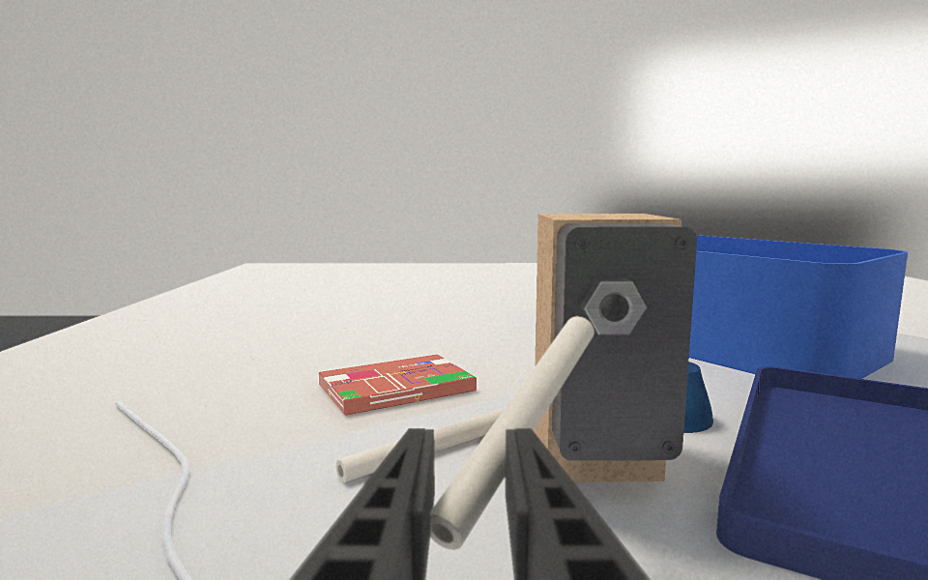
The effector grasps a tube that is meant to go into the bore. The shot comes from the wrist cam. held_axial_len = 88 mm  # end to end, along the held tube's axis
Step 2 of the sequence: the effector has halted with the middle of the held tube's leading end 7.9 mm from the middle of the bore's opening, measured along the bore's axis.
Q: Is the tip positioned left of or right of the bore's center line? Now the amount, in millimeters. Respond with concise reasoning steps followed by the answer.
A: Tip at (580, 329), bore at (615, 308)
Gap along the axis ≈ 7.9 mm
Pushed straight in, it lands at (575, 323)
Its miss has a component of 39.9 px left
Scale that way ≈ 2.94 px/mm
Offset = 39.9 / 2.94 = 13.6 mm
Answer: Left, 13.6 mm

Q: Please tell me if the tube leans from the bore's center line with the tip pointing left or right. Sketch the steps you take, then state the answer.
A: Tip at (580, 329)
50 mm back along its center line: (517, 422)
If it were straight, that would be at (621, 380)
The difference has a component of 96.2 px left
At about 3.99 px/mm, that's 96.2 / 3.99 = 24.1 mm
Its tail end leans asin(24.1 / 50) = 29° that way, so its tip points right
Answer: Right

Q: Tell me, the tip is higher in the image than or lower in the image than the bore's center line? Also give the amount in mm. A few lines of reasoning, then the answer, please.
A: Tip at (580, 329), bore at (615, 308)
Gap along the axis ≈ 7.9 mm
Pushed straight in, it lands at (575, 323)
Its miss has a component of 14.9 px down in the image
Scale that way ≈ 2.88 px/mm
Offset = 14.9 / 2.88 = 5.2 mm
Answer: Lower, 5.2 mm

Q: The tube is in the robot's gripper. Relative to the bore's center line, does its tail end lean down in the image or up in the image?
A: Down
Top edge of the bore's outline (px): (616, 294)
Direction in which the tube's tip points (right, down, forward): [0.47, -0.43, 0.77]
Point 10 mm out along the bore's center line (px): (623, 315)
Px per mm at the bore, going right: 2.9
